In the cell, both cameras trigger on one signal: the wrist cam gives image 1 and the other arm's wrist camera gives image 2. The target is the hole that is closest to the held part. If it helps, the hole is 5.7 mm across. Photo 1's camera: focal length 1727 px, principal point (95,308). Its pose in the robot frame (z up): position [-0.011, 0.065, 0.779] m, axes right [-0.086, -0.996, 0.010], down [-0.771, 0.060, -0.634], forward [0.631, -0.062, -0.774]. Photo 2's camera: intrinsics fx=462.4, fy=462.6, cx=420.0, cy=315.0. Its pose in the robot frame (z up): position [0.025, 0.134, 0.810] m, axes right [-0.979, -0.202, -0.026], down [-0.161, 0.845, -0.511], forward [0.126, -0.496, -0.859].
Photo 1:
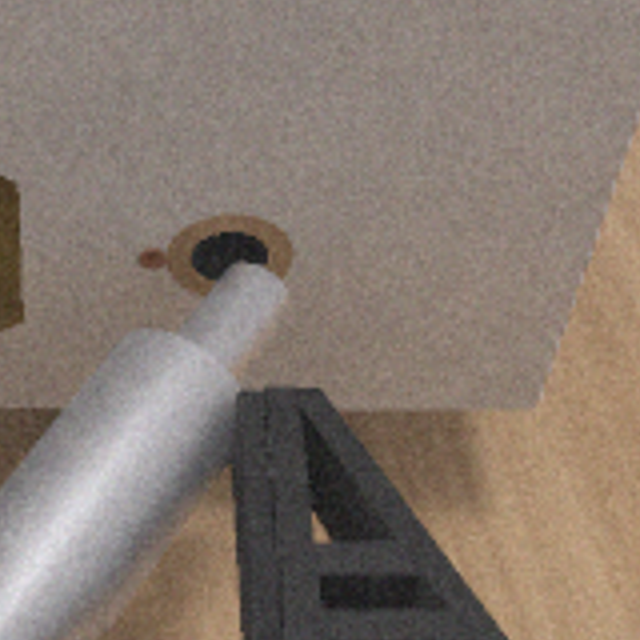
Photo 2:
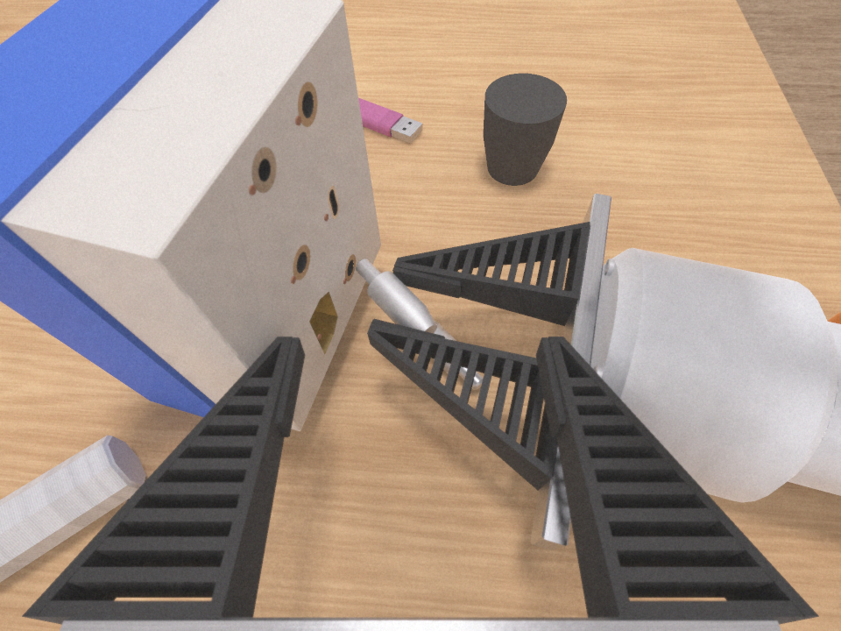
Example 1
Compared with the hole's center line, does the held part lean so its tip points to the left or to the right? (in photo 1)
right
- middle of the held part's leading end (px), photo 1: (263,284)
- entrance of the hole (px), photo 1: (229,257)
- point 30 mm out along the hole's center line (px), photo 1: (253,622)
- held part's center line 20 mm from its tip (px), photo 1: (112,481)
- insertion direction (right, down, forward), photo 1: [0.00, -0.77, 0.63]
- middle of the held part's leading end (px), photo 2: (360,263)
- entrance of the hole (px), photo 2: (350,267)
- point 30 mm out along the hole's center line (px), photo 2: (435,287)
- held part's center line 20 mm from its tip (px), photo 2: (397,301)
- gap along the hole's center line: 2.9 mm
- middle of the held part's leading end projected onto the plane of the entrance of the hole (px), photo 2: (352,262)
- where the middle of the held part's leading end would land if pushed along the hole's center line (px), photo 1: (261,254)

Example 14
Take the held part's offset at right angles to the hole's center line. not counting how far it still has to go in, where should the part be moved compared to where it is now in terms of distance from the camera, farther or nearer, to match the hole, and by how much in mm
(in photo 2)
nearer, 1.0 mm
